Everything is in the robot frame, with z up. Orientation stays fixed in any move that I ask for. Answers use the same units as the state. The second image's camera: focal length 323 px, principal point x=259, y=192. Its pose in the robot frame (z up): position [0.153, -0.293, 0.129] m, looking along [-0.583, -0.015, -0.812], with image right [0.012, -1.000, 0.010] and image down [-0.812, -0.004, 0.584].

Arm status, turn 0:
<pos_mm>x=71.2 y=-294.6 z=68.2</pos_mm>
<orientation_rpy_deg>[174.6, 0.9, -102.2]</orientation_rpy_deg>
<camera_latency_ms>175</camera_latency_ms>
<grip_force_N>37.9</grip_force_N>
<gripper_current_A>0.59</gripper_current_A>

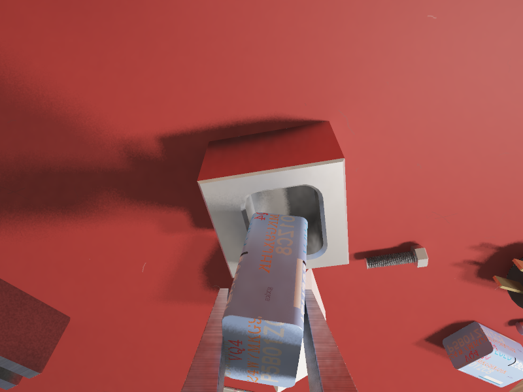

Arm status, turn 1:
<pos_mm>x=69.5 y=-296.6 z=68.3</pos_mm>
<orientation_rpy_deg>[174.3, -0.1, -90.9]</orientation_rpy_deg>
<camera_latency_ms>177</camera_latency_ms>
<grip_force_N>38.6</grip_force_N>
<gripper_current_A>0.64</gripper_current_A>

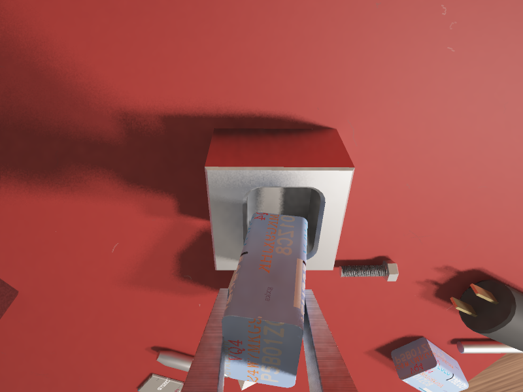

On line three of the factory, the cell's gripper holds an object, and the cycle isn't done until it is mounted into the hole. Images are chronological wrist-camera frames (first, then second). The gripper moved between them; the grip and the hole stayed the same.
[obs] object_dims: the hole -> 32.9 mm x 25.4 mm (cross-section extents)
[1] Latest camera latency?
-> 177 ms
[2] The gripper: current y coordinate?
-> -296.6 mm
